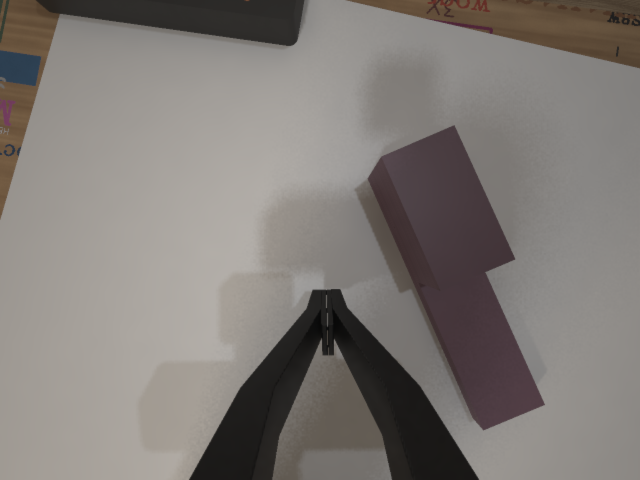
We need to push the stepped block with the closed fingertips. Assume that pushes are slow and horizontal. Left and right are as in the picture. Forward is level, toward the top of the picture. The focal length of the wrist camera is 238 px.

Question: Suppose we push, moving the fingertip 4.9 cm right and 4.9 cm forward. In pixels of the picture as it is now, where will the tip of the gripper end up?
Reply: (414, 215)

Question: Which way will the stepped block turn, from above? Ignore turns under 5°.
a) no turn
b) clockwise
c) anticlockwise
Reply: b

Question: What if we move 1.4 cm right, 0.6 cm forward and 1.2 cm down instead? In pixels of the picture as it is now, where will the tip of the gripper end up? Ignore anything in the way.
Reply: (350, 287)

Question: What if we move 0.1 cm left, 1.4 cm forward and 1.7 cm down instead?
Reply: (324, 273)

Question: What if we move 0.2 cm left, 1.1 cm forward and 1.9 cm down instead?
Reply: (324, 277)

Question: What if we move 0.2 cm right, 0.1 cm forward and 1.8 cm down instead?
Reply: (328, 294)
